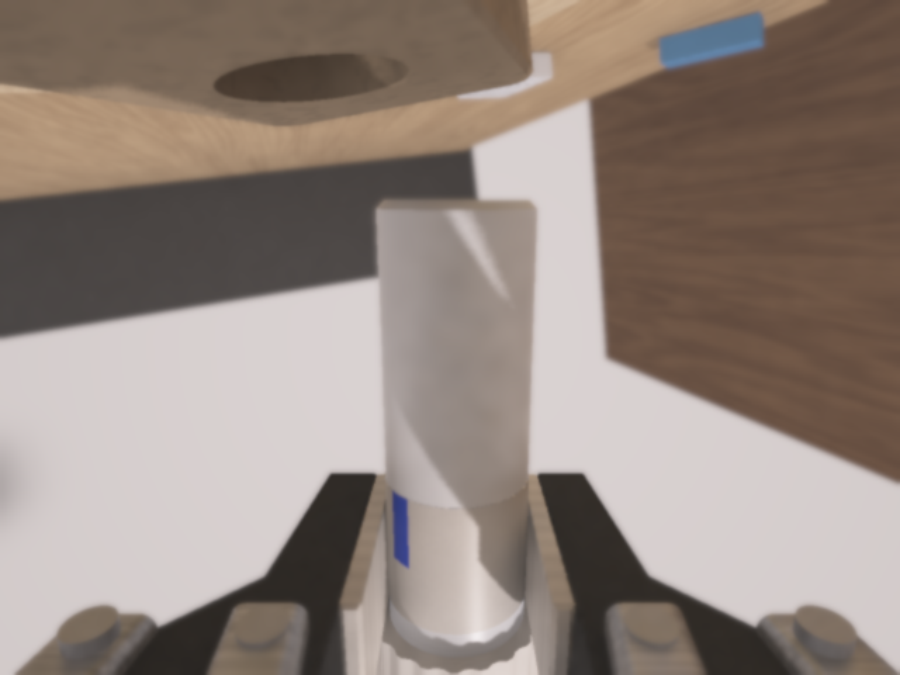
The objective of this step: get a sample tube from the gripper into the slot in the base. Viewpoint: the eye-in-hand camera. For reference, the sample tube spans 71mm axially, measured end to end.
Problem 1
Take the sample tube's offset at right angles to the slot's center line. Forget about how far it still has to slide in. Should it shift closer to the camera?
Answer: Yes
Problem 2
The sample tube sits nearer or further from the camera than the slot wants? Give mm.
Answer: Further, 3 mm.
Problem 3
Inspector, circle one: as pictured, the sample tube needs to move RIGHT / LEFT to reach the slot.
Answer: Left
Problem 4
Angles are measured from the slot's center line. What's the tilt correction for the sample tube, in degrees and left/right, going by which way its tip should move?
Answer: 7° left
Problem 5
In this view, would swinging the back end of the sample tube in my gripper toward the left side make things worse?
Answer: Yes
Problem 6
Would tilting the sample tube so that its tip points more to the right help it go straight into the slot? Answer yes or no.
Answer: no
